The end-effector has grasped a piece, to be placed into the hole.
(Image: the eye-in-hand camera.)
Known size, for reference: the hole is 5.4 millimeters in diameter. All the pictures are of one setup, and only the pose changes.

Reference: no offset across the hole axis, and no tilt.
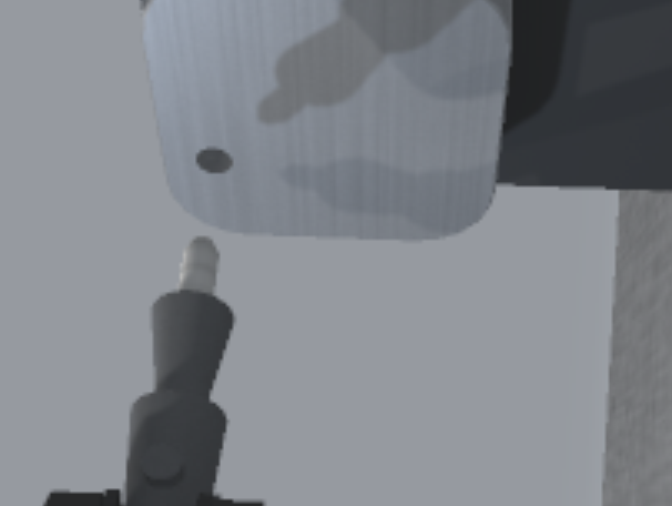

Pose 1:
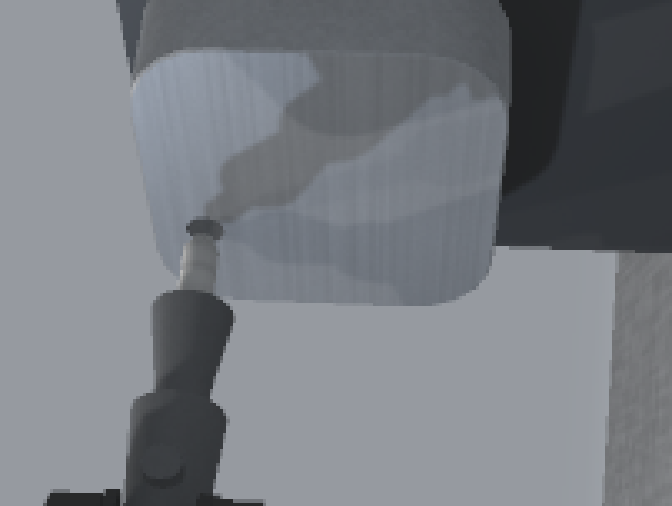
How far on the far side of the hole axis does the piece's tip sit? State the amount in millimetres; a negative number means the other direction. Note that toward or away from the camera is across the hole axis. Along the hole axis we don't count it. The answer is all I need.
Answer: -1.2
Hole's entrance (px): [205, 230]
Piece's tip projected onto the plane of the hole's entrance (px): [204, 224]
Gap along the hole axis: 2.9 mm

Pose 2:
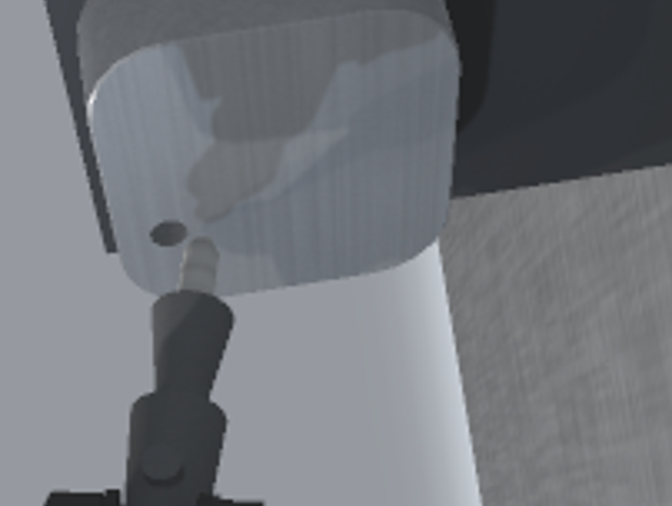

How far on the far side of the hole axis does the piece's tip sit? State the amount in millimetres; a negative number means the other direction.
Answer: -0.6
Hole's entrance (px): [169, 233]
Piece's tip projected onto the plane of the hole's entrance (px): [200, 226]
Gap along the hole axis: 3.1 mm

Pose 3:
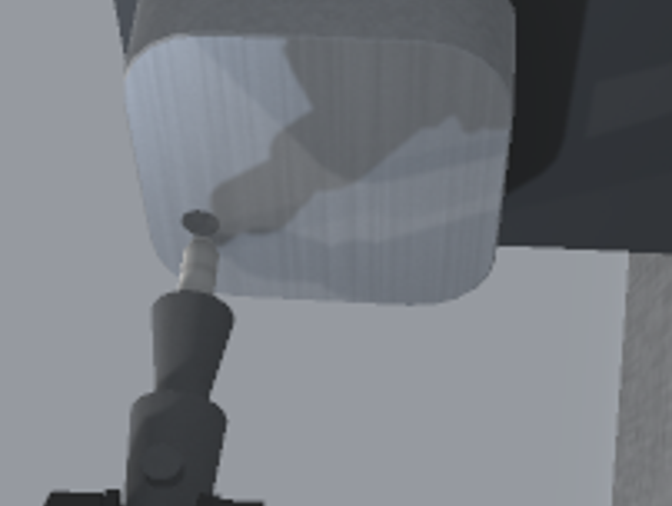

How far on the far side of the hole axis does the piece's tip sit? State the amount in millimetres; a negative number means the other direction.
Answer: 4.0
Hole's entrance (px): [200, 223]
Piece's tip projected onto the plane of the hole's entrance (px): [203, 241]
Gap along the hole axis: 0.2 mm
